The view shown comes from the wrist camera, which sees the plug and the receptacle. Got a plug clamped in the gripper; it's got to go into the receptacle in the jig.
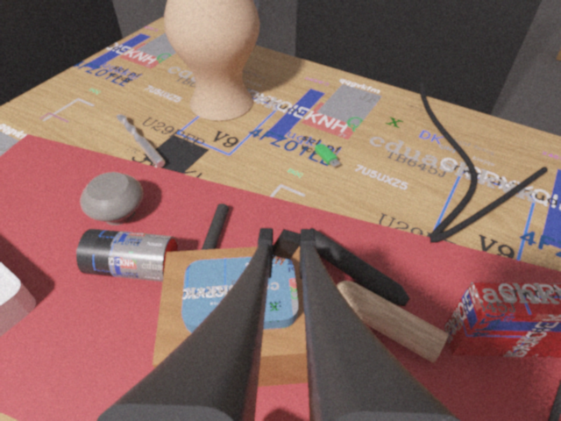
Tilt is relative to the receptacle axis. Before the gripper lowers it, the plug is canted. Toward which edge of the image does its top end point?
Right

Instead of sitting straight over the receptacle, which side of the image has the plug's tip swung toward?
Left
